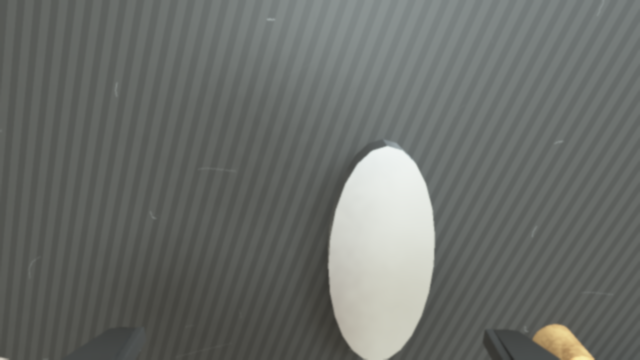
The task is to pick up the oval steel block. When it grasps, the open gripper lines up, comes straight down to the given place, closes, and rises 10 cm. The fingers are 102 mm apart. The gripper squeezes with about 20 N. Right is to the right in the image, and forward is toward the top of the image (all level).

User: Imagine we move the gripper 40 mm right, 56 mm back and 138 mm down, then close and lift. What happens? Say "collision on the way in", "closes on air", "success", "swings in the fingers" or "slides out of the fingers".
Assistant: success

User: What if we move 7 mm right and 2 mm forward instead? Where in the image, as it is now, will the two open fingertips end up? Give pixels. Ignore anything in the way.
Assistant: (168, 328) and (507, 330)

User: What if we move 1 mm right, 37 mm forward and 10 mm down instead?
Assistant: (144, 207) and (489, 210)

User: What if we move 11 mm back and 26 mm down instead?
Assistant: (179, 308) and (450, 310)

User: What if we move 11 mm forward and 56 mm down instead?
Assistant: (197, 218) and (433, 220)

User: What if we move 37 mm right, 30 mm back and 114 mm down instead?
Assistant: (293, 239) and (461, 240)

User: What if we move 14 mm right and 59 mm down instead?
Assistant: (233, 238) and (461, 240)
